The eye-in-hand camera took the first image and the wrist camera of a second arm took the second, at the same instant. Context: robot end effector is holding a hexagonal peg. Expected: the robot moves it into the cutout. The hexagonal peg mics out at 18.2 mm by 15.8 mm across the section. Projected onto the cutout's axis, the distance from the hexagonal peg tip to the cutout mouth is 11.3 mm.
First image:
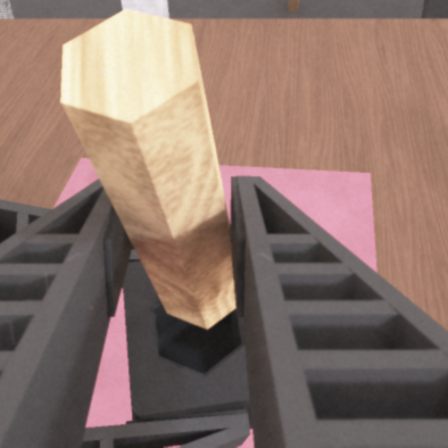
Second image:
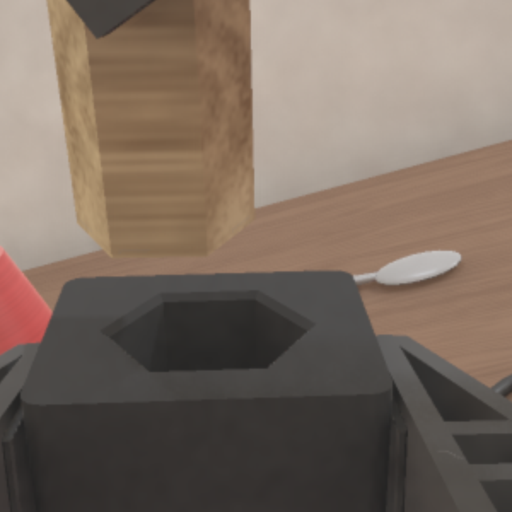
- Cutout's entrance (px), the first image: (197, 325)
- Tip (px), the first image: (202, 287)
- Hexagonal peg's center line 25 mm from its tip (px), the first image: (184, 232)
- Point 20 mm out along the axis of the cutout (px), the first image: (196, 289)
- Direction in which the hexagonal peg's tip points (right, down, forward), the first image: [0.11, 0.54, 0.83]
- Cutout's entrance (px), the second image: (208, 327)
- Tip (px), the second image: (166, 221)
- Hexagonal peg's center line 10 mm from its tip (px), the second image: (158, 127)
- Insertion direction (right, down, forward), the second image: [0.01, 0.90, 0.43]
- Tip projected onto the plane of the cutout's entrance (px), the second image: (171, 321)
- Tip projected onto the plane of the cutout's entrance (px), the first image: (202, 307)
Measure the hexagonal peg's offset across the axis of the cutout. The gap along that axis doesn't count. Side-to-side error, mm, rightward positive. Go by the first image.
1 mm
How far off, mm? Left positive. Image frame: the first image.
-1 mm
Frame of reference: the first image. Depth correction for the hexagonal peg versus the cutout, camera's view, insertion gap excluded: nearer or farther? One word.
nearer
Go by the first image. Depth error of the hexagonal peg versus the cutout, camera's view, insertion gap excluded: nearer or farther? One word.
farther
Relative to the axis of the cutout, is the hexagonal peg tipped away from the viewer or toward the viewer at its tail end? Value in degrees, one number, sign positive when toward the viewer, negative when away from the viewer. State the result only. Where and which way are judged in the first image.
+0.4
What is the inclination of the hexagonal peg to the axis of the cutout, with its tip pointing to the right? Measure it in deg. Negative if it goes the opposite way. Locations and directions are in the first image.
+7.5
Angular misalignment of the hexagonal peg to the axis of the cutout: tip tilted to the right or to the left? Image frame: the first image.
Right
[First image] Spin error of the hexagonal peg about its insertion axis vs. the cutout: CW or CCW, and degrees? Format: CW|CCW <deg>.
CW 2.2
